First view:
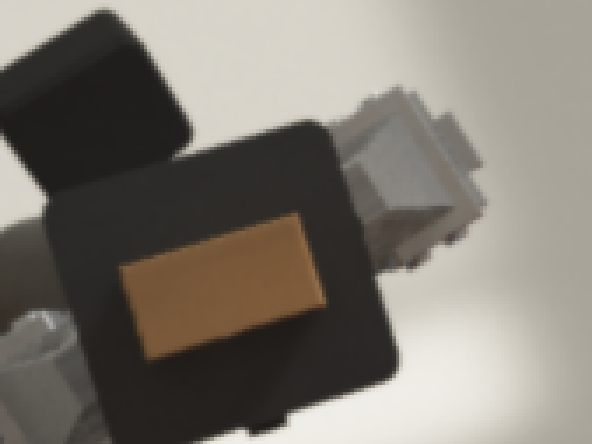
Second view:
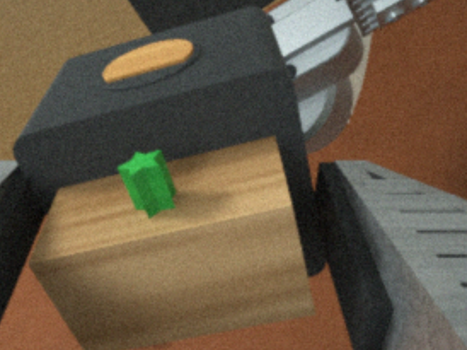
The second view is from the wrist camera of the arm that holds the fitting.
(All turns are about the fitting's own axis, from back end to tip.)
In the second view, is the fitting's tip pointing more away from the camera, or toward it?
away
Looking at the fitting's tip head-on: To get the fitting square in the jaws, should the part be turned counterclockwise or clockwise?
counterclockwise
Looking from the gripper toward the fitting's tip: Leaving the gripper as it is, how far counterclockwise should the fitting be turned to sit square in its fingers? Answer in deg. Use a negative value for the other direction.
-16
